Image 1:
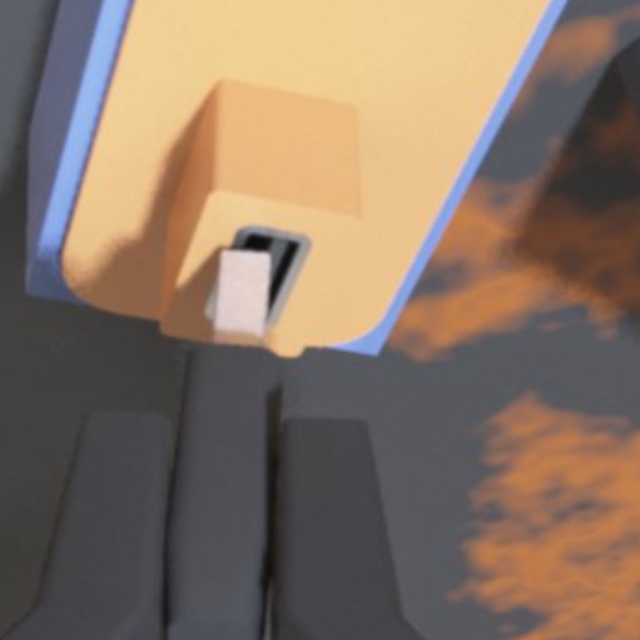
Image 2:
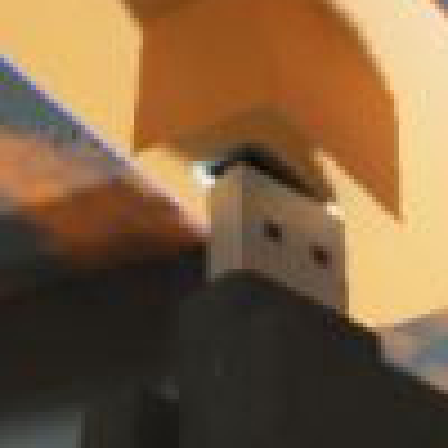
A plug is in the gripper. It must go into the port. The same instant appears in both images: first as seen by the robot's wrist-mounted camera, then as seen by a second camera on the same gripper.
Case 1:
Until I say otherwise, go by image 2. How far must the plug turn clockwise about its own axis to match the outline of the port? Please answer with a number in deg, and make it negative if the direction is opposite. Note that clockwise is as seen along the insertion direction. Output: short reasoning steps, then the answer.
Across its tip, its midline runs from x=223, y=172 to x=327, y=228
Matched to the port, that would run from x=235, y=165 to x=315, y=235
So it's rolled about 13° counterclockwise
=> +13
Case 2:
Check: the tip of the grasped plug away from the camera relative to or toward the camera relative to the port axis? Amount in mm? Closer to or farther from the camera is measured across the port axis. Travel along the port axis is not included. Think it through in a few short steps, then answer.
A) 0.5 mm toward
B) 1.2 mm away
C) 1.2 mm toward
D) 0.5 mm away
Image 2: tip at x=276, y=201, port at x=270, y=196
Image 1: tip at x=243, y=291, port at x=257, y=278
Let g be the gap along the axis, d the offset away from image 2's camera, and s the offset to the right in image 2
s ≈ 0.6 mm
In image 2 it looks 0.4 mm out along the axis: 0.81 g + 0.58 d = 0.4
In image 1 it looks 1.3 mm out along the axis: 0.78 g - 0.41 d - 0.47 s = 1.3
Solving: g = 1.4 mm, d = -1.2 mm
=> C
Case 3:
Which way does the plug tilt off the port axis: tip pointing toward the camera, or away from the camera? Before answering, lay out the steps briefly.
Tip at x=276, y=201
10 mm back along its center line: x=280, y=299
If it were straight, that would be at x=275, y=301
The difference has a component of 2.0 px toward the camera
At about 6.53 px/mm, that's 2.0 / 6.53 = 0.3 mm
Its back end leans asin(0.3 / 10) = 2° that way, so its tip points away from the camera
=> Away
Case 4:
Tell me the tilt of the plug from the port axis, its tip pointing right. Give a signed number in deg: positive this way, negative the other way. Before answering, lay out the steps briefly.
Tip at x=276, y=201
10 mm back along its center line: x=280, y=299
If it were straight, that would be at x=275, y=301
The difference has a component of 5.0 px right
At about 12.39 px/mm, that's 5.0 / 12.39 = 0.4 mm
Its back end leans asin(0.4 / 10) = 2° that way, so its tip points left
=> -2
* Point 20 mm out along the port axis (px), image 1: x=253, y=465
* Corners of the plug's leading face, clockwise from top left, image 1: x=221, y=248, x=270, y=251, x=265, y=333, x=218, y=329
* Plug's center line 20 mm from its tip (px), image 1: x=226, y=480
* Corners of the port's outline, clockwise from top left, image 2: x=202, y=169, x=252, y=149, x=334, y=222, x=286, y=240
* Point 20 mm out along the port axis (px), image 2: x=267, y=401
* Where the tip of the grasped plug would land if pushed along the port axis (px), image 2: x=276, y=188
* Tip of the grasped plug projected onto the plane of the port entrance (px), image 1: x=244, y=280
